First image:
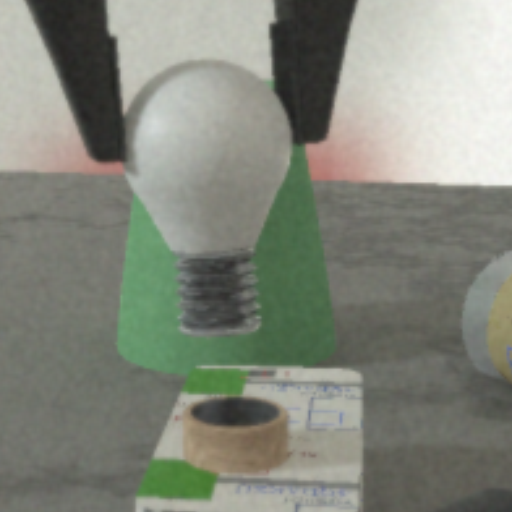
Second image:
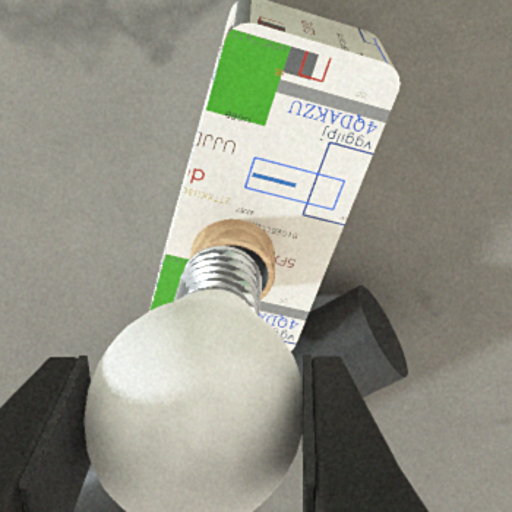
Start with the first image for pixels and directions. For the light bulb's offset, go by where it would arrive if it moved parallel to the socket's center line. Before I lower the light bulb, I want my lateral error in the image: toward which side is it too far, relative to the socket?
The left.
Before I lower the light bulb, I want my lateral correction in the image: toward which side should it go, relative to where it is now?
The right.
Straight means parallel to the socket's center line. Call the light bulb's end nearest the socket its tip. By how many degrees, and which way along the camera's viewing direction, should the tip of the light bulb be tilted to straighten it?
4° away from the camera
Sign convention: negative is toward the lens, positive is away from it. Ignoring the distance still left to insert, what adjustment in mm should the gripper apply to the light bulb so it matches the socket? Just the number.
-9.5
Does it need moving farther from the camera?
No.
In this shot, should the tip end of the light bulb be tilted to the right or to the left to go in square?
It should be tilted to the left.
